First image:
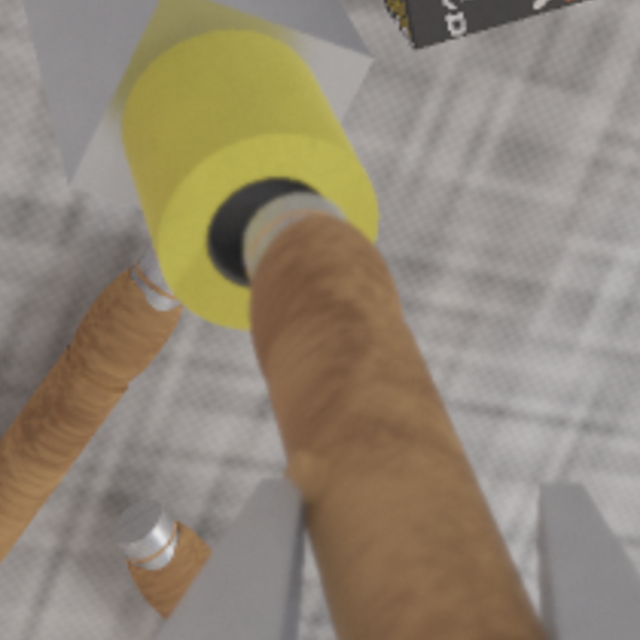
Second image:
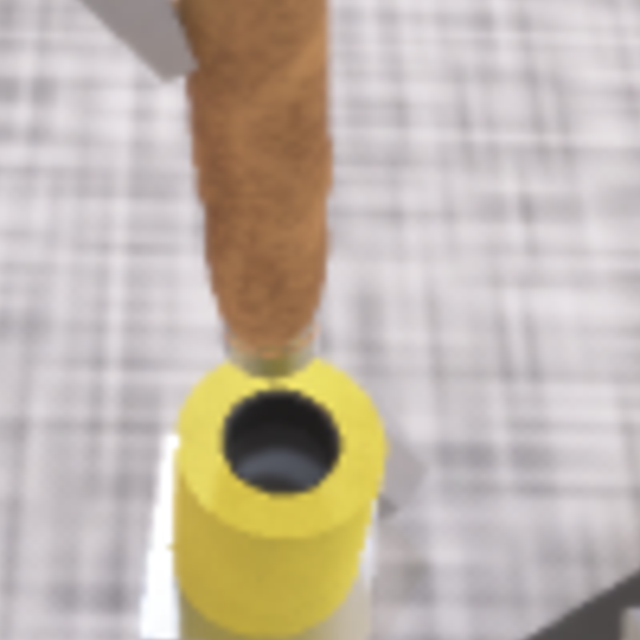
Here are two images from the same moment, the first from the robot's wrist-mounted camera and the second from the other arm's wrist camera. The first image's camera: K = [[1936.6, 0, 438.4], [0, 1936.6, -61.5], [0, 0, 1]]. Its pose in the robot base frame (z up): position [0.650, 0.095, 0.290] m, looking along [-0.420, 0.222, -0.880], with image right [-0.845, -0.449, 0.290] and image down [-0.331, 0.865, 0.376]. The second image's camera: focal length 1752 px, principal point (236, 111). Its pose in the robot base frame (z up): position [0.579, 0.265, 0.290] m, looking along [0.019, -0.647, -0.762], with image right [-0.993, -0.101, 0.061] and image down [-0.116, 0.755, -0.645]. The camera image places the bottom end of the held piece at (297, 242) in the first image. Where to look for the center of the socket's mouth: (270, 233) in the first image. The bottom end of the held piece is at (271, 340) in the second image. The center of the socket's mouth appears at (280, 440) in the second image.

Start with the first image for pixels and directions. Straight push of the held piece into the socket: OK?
No. Swing the held piece's rear end 7.2 degrees away from the camera, pivoting on its tip. Move the held piece 2.1 mm left and 5.2 mm away from the camera. Then guide it straight in.
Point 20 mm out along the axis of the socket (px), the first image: (317, 346)
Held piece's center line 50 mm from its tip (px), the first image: (408, 550)
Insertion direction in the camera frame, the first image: [-0.29, -0.38, 0.88]
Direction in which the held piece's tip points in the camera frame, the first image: [-0.22, -0.28, 0.93]
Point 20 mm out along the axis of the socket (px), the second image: (297, 337)
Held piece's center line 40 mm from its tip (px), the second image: (257, 60)
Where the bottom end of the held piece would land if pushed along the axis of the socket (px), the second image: (263, 396)
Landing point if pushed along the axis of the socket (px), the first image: (271, 184)
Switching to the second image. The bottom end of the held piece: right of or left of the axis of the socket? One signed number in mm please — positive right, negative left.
-2.5
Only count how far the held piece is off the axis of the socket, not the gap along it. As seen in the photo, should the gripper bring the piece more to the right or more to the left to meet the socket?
It should bring it more to the right.
